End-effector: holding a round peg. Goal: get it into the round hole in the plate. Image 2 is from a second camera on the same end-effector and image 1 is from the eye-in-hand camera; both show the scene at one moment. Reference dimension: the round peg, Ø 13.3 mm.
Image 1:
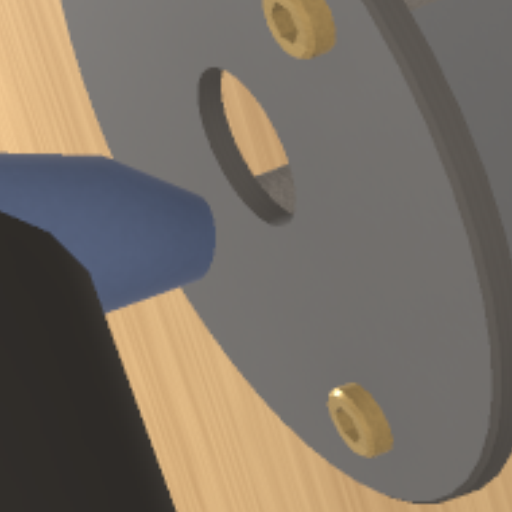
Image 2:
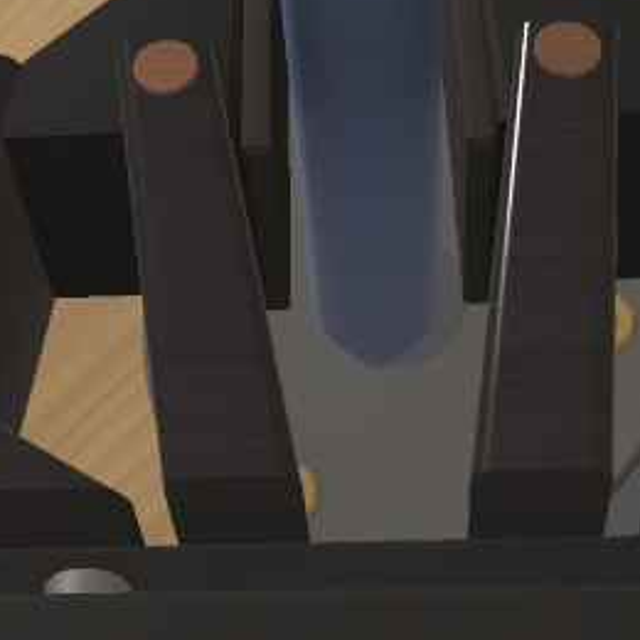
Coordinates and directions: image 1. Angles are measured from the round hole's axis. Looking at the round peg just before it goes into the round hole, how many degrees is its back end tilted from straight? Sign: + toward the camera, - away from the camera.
+11°

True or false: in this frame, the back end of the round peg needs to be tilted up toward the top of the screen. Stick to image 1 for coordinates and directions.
False

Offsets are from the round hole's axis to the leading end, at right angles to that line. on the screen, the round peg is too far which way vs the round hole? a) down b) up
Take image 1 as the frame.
a

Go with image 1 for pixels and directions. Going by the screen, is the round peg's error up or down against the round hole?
The error is down on the screen.

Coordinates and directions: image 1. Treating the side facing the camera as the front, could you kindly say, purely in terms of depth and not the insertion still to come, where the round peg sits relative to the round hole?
In front of it

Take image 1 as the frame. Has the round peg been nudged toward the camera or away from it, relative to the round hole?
Toward it

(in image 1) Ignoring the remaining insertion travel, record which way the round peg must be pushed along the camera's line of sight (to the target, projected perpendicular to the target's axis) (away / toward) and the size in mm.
Away, 2.7 mm
